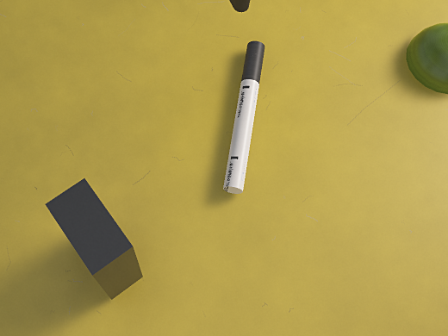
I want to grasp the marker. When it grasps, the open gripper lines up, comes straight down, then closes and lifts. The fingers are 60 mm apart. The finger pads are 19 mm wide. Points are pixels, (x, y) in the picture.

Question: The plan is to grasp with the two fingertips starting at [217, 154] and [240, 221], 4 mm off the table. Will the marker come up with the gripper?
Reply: No
